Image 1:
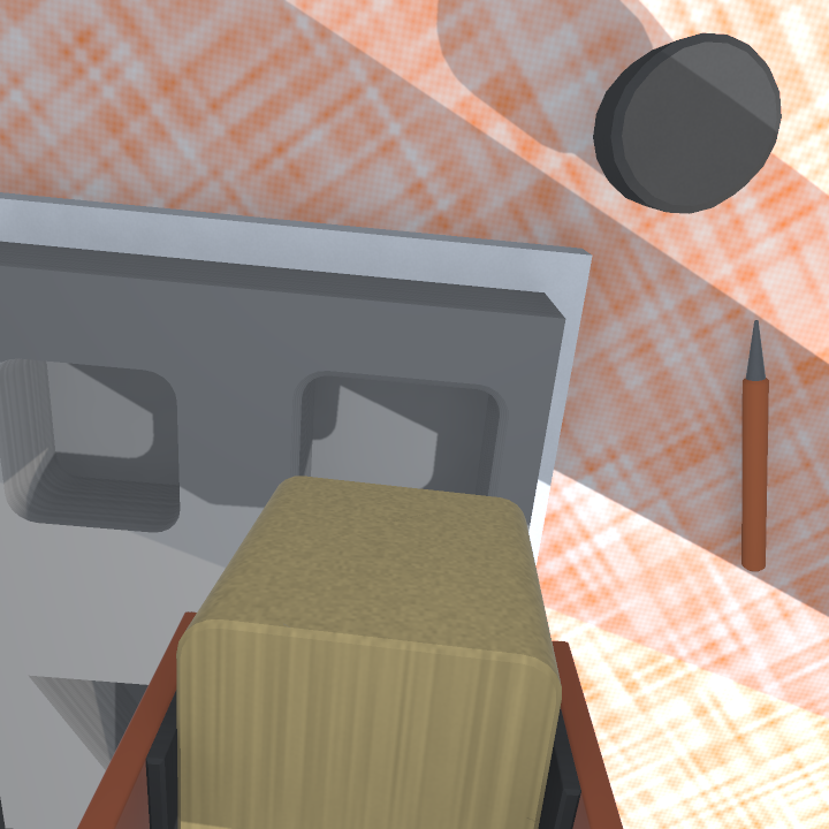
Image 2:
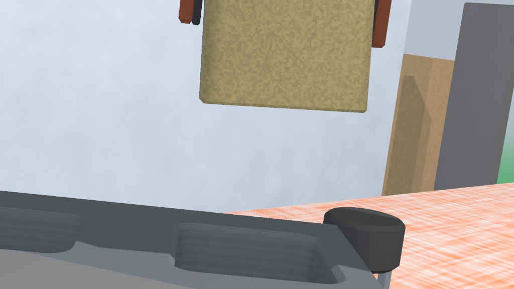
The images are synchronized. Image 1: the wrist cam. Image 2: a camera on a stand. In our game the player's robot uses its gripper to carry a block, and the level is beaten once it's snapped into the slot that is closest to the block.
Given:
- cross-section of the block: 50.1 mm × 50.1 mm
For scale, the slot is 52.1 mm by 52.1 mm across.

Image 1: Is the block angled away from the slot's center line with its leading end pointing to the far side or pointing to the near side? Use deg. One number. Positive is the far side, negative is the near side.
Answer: 4
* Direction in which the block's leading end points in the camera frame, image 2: [-0.06, 1.00, 0.07]
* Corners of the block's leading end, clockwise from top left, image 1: (278, 475), (525, 502), (494, 710), (270, 683)
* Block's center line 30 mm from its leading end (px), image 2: (282, 13)

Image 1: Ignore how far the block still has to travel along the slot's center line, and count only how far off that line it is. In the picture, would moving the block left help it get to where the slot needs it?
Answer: Yes
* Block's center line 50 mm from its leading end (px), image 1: (357, 791)
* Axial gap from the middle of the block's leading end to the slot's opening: 50 mm
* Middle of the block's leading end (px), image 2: (276, 106)
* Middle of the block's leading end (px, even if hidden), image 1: (390, 598)
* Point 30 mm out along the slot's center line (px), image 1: (390, 534)

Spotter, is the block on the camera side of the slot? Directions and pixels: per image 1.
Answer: No

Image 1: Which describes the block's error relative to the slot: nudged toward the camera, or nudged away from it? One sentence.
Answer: It's nudged away from the camera.
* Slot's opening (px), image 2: (253, 250)

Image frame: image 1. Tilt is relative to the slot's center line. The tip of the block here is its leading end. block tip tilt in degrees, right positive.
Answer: 3
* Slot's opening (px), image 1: (394, 476)
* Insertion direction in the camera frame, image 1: [0.01, -0.36, 0.93]
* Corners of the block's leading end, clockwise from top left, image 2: (200, 100), (334, 108), (367, 113), (203, 103)
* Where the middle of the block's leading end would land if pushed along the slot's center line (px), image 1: (398, 486)
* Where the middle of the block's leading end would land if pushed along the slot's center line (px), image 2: (257, 253)
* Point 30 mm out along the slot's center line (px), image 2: (264, 163)
